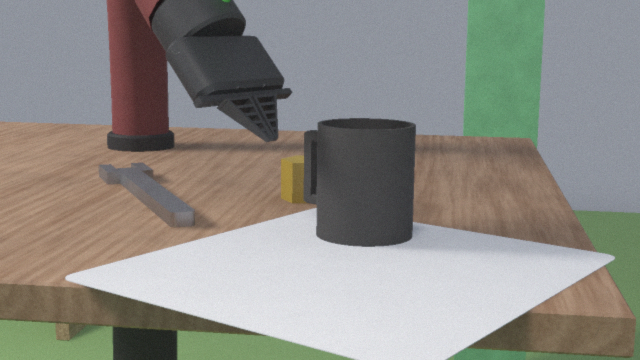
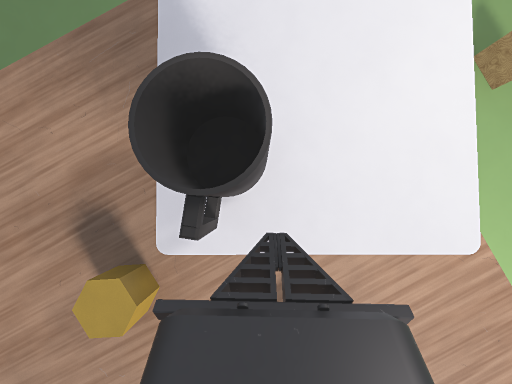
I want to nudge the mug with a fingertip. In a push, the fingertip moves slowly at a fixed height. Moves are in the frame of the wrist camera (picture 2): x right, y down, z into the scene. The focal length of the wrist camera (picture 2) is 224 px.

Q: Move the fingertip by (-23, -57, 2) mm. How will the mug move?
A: It slides, and turns counterclockwise by about 15° (seen from above).

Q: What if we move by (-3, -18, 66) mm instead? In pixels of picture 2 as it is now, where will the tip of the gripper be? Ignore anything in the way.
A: (265, 201)

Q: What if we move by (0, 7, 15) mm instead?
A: (274, 240)

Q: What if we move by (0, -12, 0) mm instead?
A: (276, 214)

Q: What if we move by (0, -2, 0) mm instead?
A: (276, 231)

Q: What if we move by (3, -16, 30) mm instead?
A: (277, 206)

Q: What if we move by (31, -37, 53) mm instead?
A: (306, 180)

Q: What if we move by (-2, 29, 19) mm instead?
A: (271, 271)

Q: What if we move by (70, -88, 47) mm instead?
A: (356, 117)
